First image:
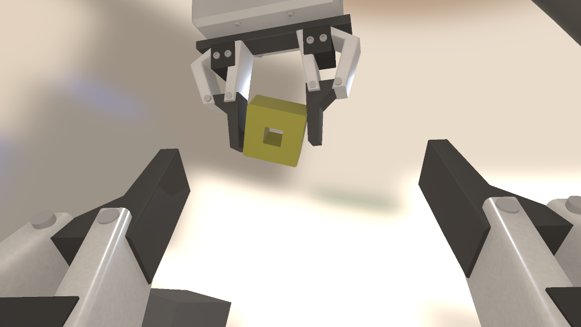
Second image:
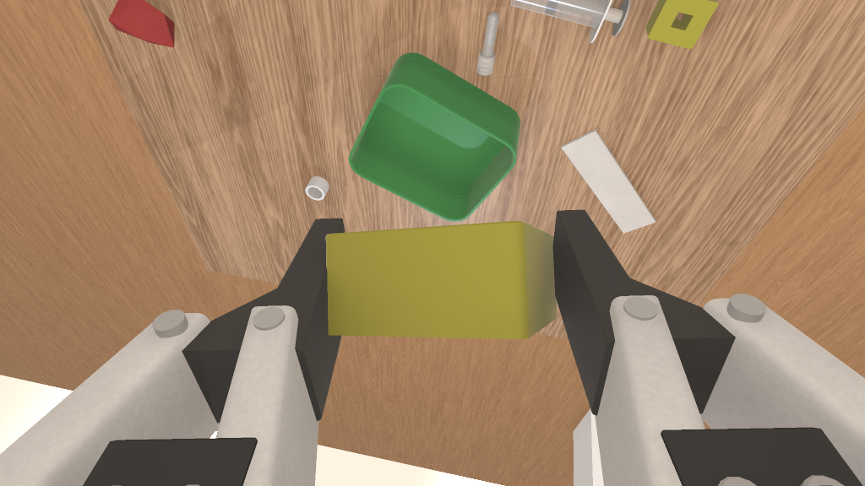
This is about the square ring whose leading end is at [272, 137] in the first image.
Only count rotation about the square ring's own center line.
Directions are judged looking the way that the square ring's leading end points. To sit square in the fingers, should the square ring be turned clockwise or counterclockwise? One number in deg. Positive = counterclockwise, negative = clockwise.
-20

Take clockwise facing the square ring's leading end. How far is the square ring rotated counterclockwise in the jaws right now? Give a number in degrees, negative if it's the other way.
-20

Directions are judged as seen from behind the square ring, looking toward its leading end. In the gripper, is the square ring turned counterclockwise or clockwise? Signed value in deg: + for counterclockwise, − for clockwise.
+20

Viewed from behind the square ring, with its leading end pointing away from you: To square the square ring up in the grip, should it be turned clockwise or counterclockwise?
Clockwise
